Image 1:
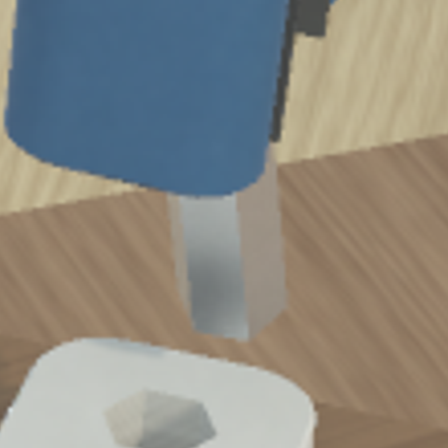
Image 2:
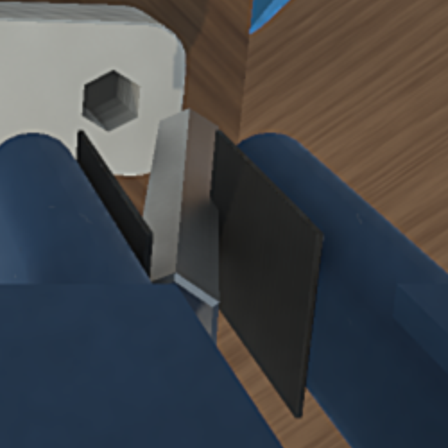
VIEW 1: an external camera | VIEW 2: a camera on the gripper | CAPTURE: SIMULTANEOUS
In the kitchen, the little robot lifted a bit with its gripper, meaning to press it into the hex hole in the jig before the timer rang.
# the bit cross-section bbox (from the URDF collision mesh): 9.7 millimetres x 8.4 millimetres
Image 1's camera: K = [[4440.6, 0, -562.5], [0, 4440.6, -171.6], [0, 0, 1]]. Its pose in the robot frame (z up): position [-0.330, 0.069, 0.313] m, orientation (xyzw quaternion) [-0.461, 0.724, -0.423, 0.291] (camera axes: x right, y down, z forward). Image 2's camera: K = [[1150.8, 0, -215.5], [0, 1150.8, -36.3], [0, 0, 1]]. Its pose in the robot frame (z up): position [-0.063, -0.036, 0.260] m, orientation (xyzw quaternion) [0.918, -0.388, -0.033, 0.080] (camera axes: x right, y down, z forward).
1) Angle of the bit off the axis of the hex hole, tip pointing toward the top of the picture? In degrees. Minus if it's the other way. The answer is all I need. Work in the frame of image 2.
-2
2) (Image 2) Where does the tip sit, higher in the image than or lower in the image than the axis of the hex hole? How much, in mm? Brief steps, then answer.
Tip at (187, 138), hex hole at (110, 101)
Gap along the axis ≈ 7.1 mm
Pushed straight in, it lands at (172, 123)
Its miss has a component of 22.7 px toward the bottom of the picture
Scale that way ≈ 6.1 px/mm
Offset = 22.7 / 6.1 = 3.7 mm
Final answer: lower, 3.7 mm
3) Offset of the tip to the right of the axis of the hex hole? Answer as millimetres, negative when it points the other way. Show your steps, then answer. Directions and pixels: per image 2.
Tip at (187, 138), hex hole at (110, 101)
Gap along the axis ≈ 7.1 mm
Pushed straight in, it lands at (172, 123)
Its miss has a component of 62.7 px to the right
Scale that way ≈ 6.32 px/mm
Offset = 62.7 / 6.32 = 9.9 mm
Final answer: 9.9
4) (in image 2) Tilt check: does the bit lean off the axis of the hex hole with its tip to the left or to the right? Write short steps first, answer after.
Tip at (187, 138)
50 mm back along its center line: (177, 260)
If it were straight, that would be at (346, 284)
The difference has a component of 157.7 px to the left
At about 9.02 px/mm, that's 157.7 / 9.02 = 17.5 mm
Its tail end leans asin(17.5 / 50) = 20° that way, so its tip points to the right
Final answer: right
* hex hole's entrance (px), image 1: (159, 423)
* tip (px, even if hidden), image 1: (232, 301)
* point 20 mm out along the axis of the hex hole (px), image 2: (150, 142)
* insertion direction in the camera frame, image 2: [0.00, -0.17, 0.99]
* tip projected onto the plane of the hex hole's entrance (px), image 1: (228, 368)
